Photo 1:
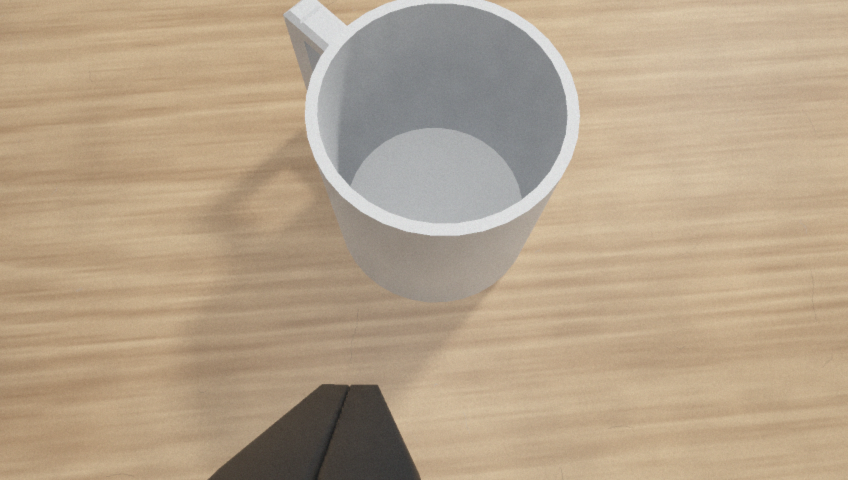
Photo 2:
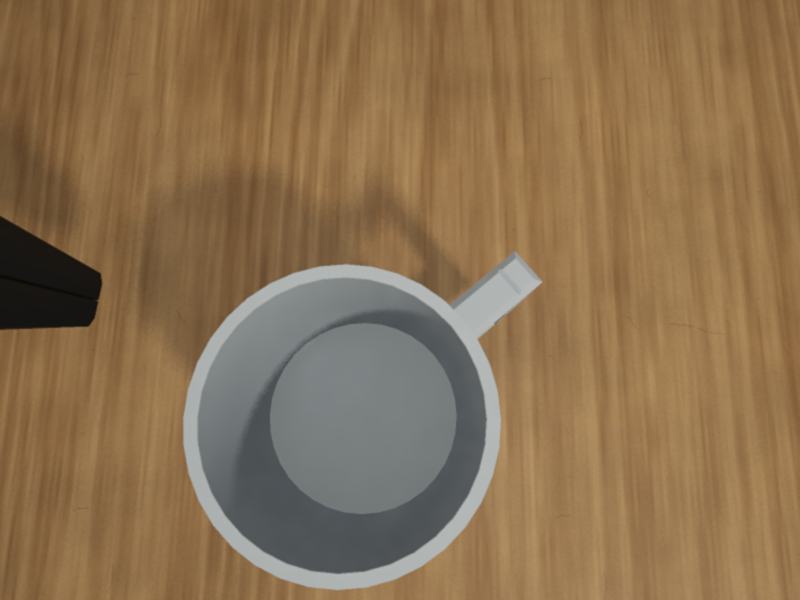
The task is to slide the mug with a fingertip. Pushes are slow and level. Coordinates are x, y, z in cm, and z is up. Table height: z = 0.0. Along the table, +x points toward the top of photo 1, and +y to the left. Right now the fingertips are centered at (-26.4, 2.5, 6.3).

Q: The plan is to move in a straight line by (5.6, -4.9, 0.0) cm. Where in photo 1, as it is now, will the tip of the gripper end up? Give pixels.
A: (514, 207)

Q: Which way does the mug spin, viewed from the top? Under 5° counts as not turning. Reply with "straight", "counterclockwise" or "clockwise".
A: counterclockwise
